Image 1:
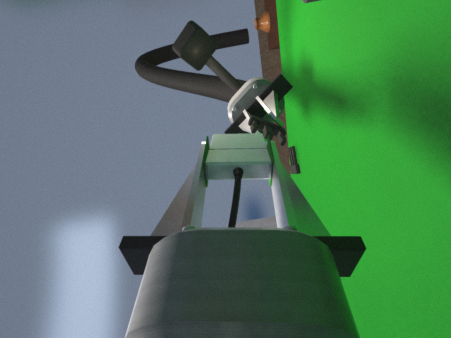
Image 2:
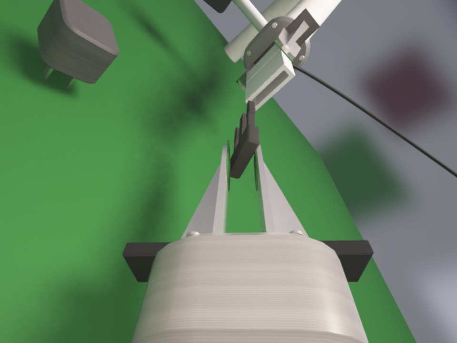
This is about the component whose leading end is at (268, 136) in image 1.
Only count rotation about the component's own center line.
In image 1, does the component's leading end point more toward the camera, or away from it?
Toward
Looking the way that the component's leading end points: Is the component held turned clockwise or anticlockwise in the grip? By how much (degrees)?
Clockwise, 22°
